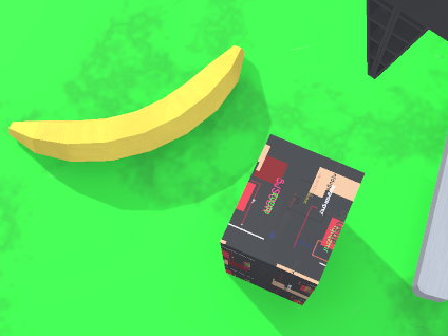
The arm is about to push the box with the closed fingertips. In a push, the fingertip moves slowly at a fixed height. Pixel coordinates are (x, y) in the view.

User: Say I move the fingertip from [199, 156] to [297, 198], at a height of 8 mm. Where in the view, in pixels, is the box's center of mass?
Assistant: [287, 228]

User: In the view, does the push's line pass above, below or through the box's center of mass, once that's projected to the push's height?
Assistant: Above it

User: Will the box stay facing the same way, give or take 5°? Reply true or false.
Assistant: false
